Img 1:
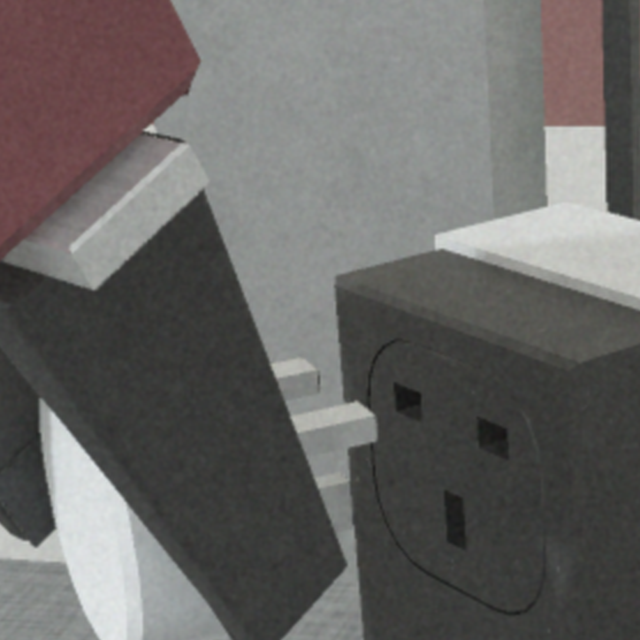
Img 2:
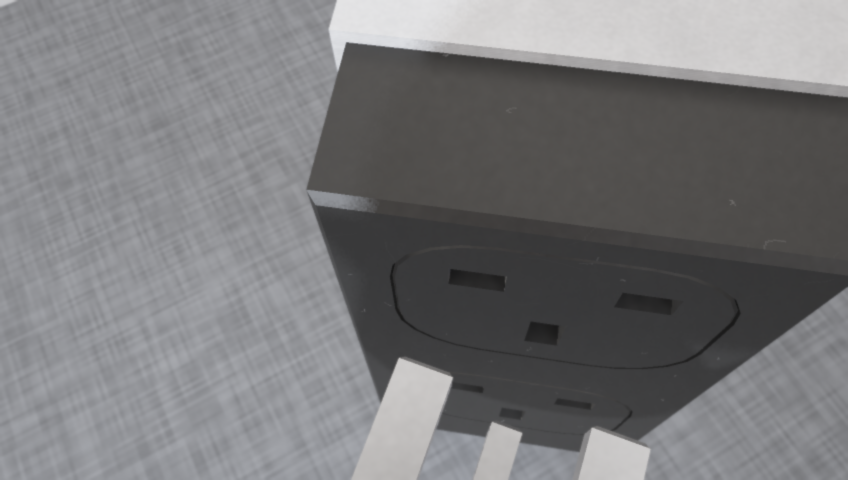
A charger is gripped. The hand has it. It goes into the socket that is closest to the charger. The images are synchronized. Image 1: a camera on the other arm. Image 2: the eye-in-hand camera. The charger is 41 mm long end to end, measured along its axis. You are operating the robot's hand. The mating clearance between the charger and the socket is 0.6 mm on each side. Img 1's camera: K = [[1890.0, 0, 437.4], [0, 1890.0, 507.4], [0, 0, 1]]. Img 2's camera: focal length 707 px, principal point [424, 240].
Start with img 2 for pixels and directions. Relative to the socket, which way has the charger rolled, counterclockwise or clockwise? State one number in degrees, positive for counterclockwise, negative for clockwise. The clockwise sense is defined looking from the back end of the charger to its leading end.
-1
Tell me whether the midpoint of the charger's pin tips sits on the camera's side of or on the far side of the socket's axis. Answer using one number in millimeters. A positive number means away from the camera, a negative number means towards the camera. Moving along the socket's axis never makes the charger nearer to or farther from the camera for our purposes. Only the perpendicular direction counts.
-7.4
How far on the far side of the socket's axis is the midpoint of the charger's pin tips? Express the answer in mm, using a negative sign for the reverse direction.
-7.4
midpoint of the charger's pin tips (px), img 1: [345, 455]
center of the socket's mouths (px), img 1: [452, 476]
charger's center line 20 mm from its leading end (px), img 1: [221, 484]
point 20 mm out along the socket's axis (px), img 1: [346, 512]
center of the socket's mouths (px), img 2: [551, 317]
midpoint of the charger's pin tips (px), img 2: [511, 418]
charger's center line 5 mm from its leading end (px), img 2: [498, 457]
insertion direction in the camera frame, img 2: [0.16, -0.89, 0.43]
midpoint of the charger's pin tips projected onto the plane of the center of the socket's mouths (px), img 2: [524, 294]
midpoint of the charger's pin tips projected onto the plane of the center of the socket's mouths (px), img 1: [433, 427]
